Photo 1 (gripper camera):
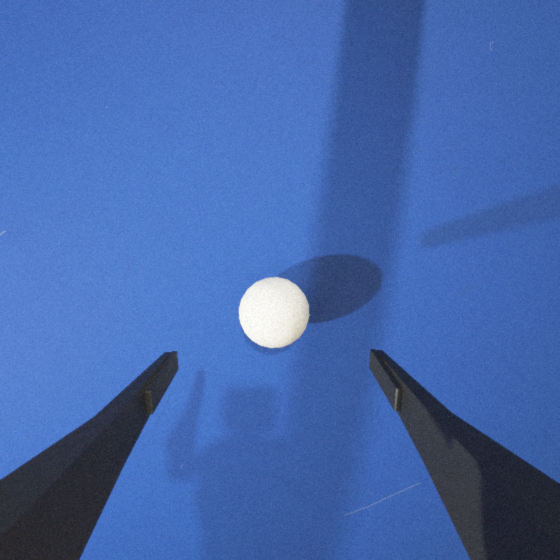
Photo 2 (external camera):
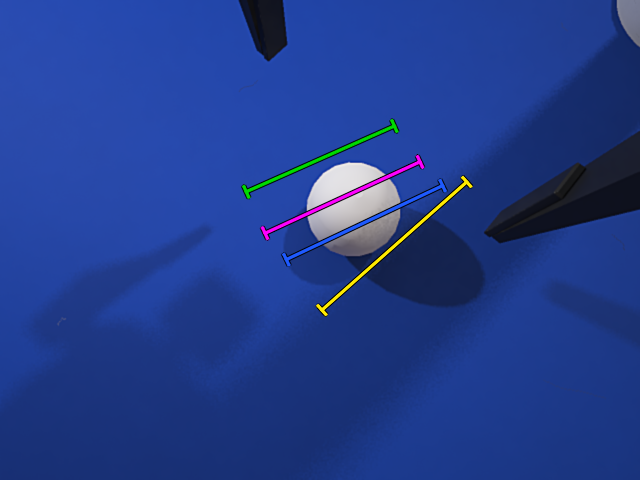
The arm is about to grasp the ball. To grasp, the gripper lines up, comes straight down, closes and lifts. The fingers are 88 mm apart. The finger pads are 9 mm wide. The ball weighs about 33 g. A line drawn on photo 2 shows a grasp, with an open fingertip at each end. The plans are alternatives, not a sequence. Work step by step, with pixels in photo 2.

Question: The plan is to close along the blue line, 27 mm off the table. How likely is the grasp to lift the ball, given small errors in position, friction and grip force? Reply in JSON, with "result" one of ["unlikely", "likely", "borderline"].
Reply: Open fingertips: (286, 259) and (442, 185)
Way in: clear.
The fingers overlap it by 20 mm from their tips.
Width at the pads: 44 mm
Once gripped, the pads press on it about 15° from head-on.
Weight: about 33 g
Center of mass: (353, 209), 9 mm horizontally from the middle of where it's gripped
The pads can hold that.
Answer: {"result": "likely"}

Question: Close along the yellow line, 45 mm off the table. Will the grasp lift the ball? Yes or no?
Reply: Open fingertips: (321, 310) and (466, 181)
Way in: clear.
Between the pads: nothing. They close 14 mm to the side of it.
Answer: No

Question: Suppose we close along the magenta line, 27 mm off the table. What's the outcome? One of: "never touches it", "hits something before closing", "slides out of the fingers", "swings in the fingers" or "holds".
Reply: Open fingertips: (265, 233) and (419, 161)
Way in: clear.
The fingers overlap it by 20 mm from their tips.
Width at the pads: 45 mm
Once gripped, the pads press on it about 15° from head-on.
Weight: about 33 g
Center of mass: (353, 209), 7 mm horizontally from the middle of where it's gripped
The pads can hold that.
Answer: holds
